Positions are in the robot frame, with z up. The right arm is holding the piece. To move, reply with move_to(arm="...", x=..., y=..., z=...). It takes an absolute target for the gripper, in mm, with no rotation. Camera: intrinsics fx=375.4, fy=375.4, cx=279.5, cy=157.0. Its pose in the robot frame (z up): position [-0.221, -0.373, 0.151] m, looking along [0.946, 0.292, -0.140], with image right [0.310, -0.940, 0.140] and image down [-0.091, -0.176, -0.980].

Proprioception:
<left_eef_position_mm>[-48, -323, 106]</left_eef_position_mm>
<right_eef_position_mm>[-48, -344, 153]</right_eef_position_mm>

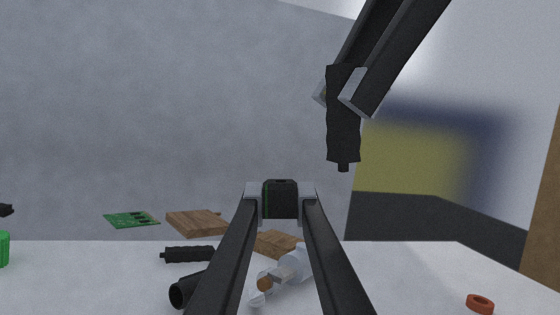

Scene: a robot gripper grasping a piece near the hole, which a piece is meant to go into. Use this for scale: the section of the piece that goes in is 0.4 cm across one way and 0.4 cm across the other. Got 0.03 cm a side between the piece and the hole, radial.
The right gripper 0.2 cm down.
move_to(arm="right", x=-48, y=-344, z=151)
